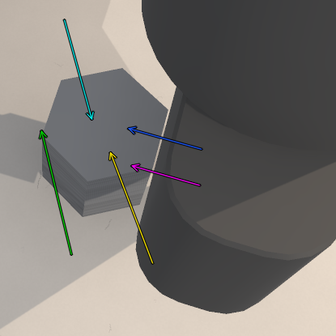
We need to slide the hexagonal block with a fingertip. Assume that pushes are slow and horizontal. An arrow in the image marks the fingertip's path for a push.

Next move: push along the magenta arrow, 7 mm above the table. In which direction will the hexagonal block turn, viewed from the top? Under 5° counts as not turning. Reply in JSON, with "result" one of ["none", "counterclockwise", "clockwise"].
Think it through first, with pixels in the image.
The push goes from (199, 185) to (132, 165).
In the image, it goes mostly left.
The center of mass is at (101, 144). Projected to the push's height, it's at (99, 157).
The push's line passes through the center of mass.
Pushing left, through the center of mass, slides it with almost no turn.
Answer: {"result": "none"}
